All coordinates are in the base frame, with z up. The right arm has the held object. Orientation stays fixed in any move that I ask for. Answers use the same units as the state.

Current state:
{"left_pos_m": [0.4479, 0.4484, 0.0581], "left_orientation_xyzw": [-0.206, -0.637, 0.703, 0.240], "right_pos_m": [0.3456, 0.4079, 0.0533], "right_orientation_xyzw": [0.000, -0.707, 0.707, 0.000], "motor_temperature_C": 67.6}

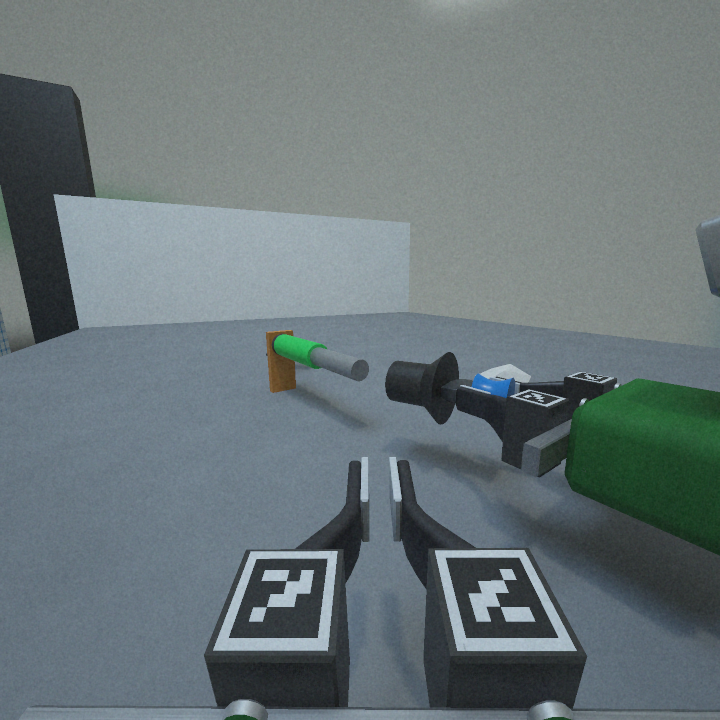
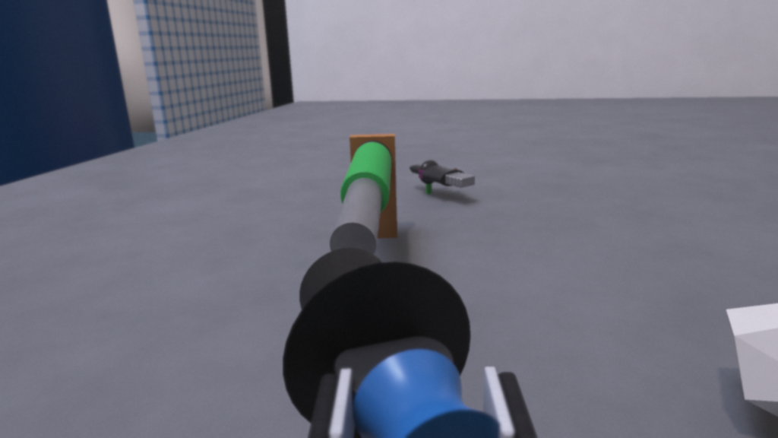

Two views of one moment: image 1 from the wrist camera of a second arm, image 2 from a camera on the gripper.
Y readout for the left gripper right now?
0.4484 m
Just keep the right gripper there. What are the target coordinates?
[0.3456, 0.4079, 0.0533]
